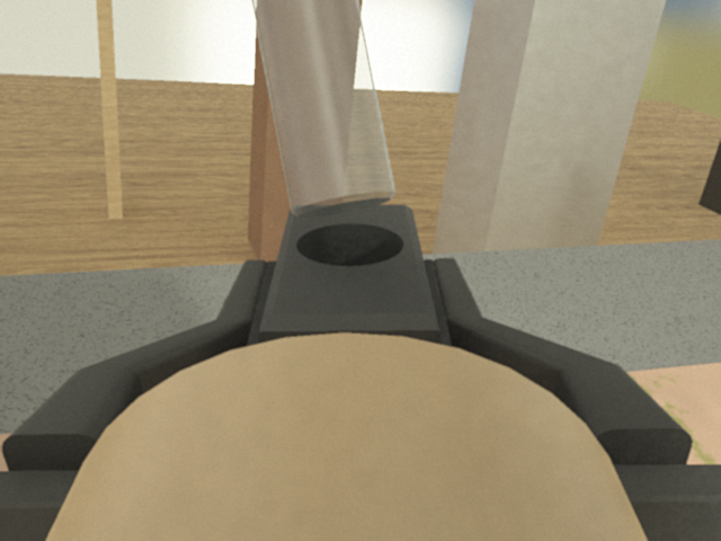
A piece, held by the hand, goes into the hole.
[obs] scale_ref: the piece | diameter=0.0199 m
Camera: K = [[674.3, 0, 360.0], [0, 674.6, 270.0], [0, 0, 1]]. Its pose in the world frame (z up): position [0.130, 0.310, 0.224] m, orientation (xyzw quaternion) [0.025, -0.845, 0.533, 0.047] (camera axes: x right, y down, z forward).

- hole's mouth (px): [350, 243]
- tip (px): [344, 208]
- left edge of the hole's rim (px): [296, 244]
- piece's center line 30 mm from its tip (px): [314, 52]
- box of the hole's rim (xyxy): [296, 223, 403, 266]
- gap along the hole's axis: 7 mm
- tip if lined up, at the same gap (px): [349, 207]
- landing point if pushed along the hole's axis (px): [345, 244]

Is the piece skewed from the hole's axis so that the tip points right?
yes

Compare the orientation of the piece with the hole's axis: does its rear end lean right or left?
left

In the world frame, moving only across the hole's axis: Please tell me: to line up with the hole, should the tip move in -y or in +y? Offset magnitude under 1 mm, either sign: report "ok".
ok

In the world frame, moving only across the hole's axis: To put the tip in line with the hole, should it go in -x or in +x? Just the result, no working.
-x

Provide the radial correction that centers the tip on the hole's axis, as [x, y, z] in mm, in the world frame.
[-0.9, -0.4, 0.1]

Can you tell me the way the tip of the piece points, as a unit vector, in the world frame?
[-0.28, 0.43, -0.86]

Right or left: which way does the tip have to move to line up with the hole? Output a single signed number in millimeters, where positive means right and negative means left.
1

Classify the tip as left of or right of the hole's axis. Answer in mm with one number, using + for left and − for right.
1

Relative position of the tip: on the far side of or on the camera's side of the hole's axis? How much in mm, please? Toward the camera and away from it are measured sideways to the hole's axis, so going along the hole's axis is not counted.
0 mm

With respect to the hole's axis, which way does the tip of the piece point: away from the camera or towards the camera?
towards

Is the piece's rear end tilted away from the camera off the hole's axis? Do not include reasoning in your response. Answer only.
yes
